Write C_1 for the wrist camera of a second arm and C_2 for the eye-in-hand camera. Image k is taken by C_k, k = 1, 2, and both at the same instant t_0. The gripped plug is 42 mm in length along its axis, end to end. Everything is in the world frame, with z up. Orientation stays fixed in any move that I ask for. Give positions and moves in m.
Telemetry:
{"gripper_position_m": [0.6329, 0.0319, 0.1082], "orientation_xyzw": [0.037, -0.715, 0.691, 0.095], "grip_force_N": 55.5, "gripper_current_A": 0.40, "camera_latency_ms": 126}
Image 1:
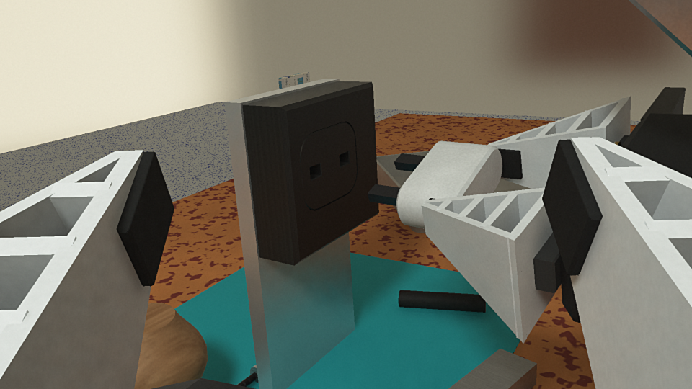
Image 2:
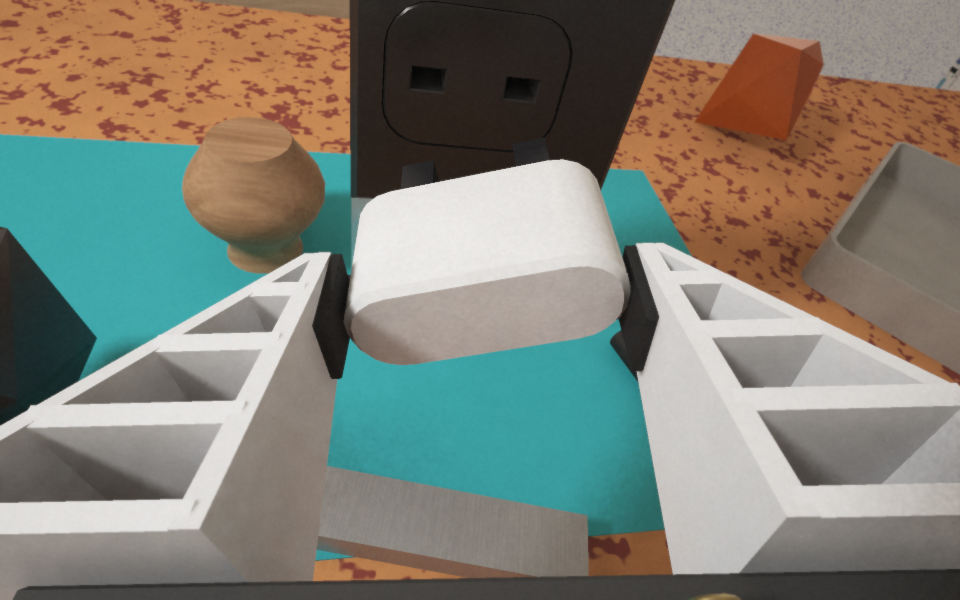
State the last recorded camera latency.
126 ms
